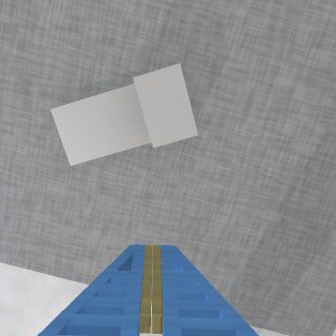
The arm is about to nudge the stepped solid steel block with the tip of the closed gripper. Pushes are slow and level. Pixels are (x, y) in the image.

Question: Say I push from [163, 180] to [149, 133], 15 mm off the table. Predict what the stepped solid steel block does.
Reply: It slides along with almost no turn.
